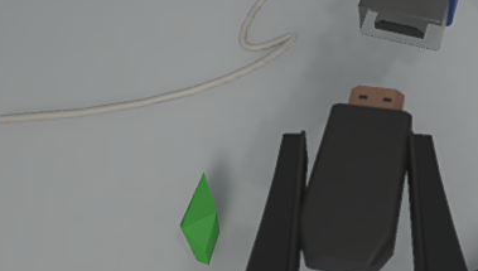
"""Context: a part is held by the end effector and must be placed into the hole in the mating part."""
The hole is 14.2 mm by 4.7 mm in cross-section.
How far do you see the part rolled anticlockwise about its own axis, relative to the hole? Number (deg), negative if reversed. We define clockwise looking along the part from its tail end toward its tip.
3
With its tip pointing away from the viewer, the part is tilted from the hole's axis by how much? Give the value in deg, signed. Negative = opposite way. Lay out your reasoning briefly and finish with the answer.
If it were straight, the part would be seen about 62° from end-on
It's seen about 47° from end-on
Its tail end leans 62 - 47 = 15° toward the viewer, so its tip points away from the viewer
=> 15
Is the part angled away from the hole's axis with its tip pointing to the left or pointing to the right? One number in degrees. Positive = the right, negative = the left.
-4
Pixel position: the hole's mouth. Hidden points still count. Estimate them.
[398, 28]
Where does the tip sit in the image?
[378, 92]
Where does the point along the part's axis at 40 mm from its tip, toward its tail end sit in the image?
[346, 231]
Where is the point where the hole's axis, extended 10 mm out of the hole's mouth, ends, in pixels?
[388, 57]
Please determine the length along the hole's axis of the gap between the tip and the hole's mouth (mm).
20.3 mm
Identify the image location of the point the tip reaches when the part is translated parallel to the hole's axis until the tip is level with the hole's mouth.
[398, 32]
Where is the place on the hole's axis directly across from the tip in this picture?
[378, 89]
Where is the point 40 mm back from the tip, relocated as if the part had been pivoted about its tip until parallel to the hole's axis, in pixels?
[326, 244]
